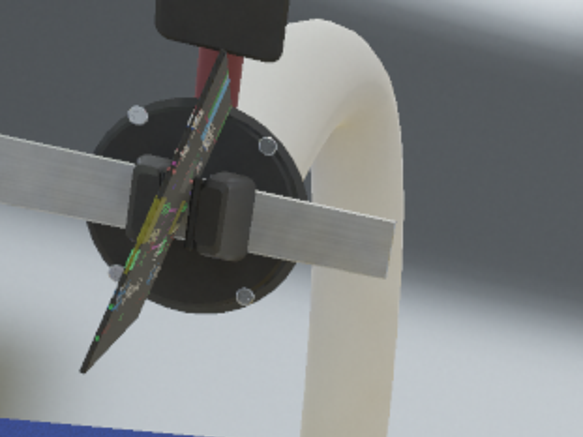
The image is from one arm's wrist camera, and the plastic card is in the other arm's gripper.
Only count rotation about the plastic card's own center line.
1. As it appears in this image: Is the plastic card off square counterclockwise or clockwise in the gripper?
Clockwise
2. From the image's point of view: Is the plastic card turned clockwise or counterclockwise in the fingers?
Clockwise
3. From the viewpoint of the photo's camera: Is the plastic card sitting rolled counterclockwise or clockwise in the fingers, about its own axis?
Clockwise
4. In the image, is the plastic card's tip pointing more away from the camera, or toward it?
Toward
